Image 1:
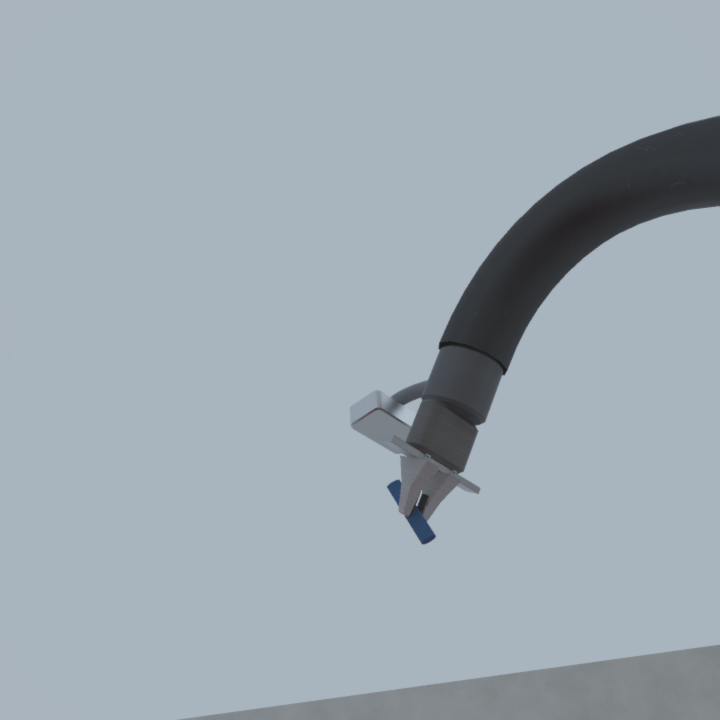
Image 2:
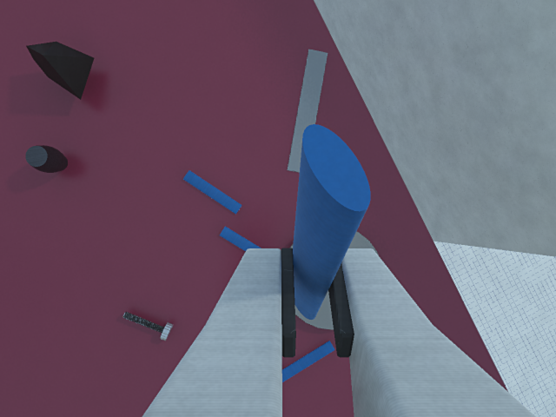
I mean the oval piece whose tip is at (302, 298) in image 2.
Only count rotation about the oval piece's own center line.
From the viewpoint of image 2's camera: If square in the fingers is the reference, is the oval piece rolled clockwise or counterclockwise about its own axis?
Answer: counterclockwise
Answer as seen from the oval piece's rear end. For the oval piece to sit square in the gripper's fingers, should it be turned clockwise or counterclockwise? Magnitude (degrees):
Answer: clockwise, 26°
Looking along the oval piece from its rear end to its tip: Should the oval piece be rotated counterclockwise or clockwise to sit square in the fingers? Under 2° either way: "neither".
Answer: clockwise
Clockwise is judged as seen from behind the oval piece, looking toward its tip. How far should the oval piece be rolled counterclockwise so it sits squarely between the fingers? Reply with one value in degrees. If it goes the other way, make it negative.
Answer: -26
